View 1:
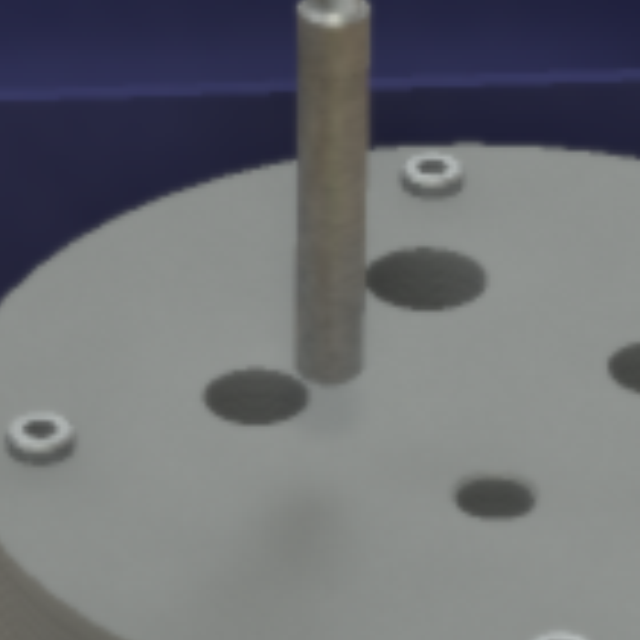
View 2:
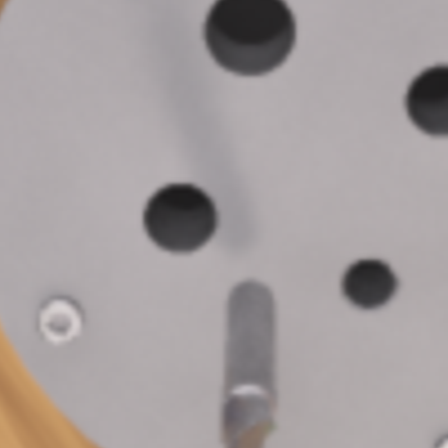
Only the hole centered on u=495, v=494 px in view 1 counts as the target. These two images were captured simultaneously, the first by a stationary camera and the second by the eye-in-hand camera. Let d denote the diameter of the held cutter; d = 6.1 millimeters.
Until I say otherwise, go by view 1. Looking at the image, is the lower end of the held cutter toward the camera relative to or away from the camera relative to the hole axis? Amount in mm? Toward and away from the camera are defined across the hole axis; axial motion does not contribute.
Away, 5.0 mm
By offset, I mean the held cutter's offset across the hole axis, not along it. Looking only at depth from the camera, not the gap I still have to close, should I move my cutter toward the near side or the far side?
Toward the near side.
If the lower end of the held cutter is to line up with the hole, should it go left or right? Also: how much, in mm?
Right, 14.9 mm
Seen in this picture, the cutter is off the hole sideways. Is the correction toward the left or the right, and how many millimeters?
Toward the right, 14.9 mm
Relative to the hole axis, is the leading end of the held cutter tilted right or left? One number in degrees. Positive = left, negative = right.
0
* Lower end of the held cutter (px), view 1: x=329, y=371
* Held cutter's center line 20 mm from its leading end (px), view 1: x=331, y=172
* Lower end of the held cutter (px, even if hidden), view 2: x=250, y=301
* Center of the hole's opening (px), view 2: x=369, y=285
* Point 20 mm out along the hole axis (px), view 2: x=379, y=338
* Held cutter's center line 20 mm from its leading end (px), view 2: x=250, y=358
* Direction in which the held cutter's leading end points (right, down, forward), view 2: [0.01, -0.22, 0.97]
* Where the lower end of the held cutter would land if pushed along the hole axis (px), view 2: x=251, y=277
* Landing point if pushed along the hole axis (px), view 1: x=328, y=459
